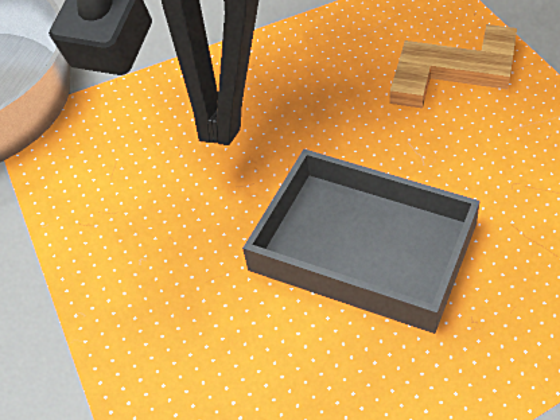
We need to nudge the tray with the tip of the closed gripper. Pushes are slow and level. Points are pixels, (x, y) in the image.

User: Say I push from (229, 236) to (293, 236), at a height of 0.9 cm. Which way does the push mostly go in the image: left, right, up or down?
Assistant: right

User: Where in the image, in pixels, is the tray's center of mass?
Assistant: (365, 239)

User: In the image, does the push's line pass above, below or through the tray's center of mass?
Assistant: Through it

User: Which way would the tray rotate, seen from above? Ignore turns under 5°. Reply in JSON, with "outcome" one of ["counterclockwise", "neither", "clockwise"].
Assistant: {"outcome": "neither"}
